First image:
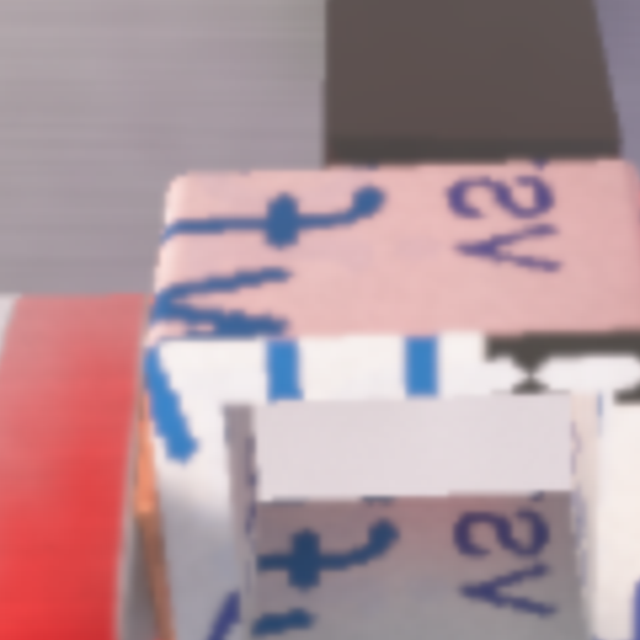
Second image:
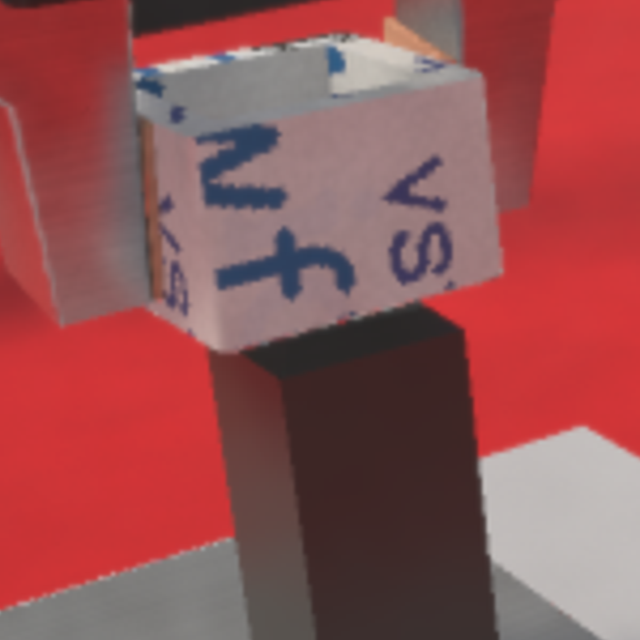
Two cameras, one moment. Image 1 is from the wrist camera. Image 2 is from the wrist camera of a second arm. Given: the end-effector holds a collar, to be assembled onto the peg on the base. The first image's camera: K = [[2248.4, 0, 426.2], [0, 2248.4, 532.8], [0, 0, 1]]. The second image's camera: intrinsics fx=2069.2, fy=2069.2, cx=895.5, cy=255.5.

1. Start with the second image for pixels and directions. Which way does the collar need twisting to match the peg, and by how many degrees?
Clockwise, 3°

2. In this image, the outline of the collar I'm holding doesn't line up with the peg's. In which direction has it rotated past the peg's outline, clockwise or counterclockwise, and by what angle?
Counterclockwise, 3°.

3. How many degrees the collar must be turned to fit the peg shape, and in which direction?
3° clockwise

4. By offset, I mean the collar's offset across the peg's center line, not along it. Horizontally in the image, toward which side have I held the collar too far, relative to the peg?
The left.

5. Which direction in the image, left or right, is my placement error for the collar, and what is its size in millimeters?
Left, 2.0 mm

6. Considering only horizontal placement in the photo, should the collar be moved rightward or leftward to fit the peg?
It should be moved rightward.

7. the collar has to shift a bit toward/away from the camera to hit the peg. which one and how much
away, 3.5 mm
